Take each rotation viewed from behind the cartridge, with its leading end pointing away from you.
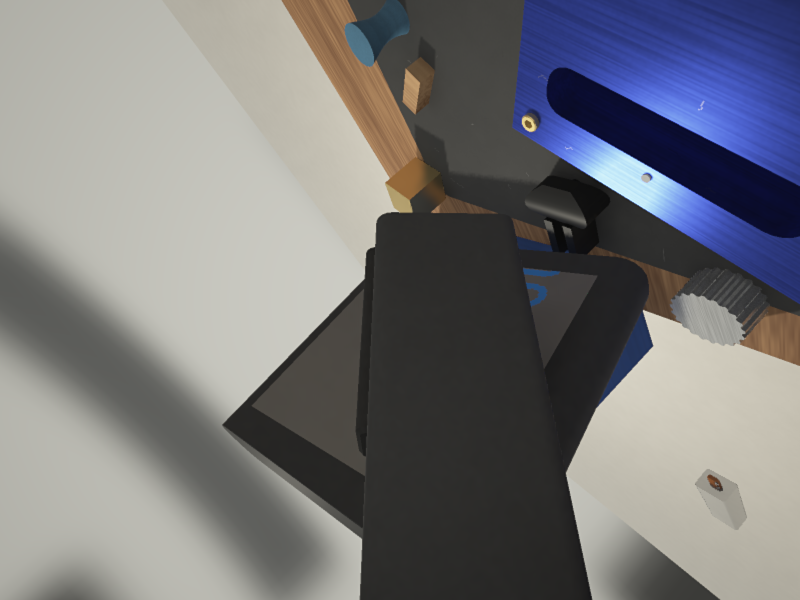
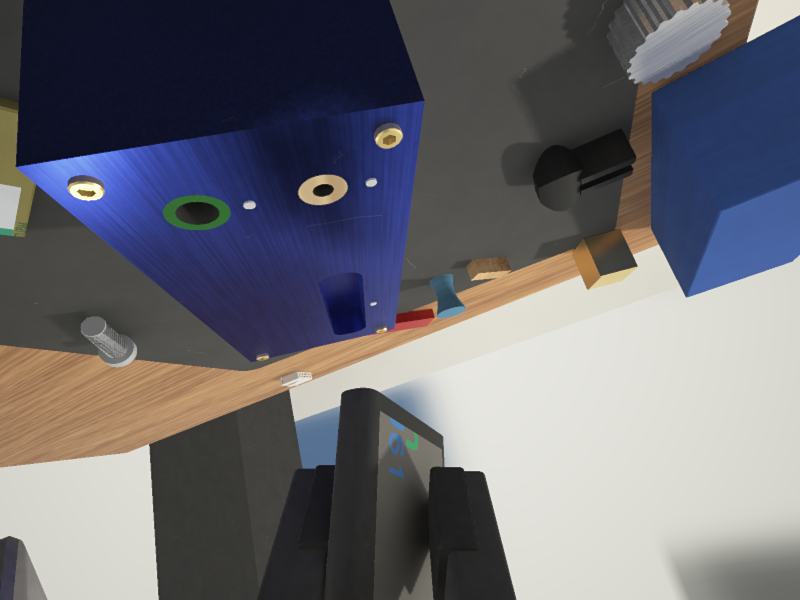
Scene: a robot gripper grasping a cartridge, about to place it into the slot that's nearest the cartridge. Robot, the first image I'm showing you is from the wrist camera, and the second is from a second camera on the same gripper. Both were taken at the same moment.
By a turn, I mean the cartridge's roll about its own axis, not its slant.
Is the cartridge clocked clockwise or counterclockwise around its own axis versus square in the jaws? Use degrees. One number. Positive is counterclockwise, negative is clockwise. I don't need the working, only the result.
28

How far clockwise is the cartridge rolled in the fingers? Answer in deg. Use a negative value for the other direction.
-28
